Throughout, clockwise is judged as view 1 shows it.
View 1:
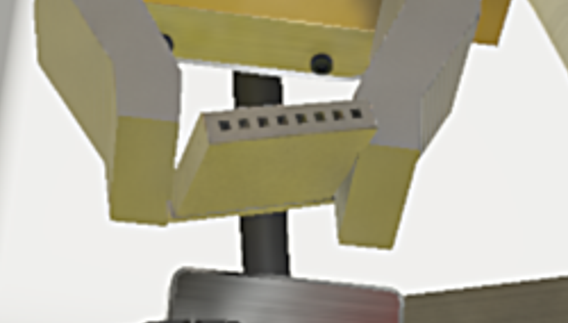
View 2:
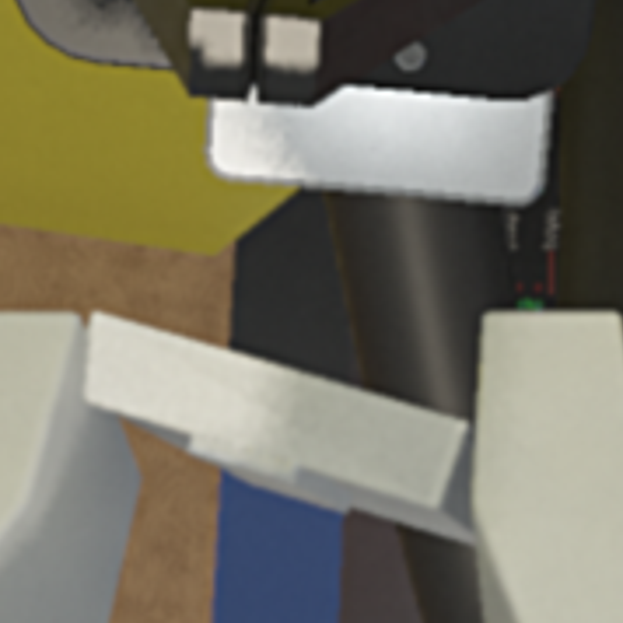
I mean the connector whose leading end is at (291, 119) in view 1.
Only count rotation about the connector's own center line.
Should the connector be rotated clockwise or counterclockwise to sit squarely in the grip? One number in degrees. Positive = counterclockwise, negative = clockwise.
-18
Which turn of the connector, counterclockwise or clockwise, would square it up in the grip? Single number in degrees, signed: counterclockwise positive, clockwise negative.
-18
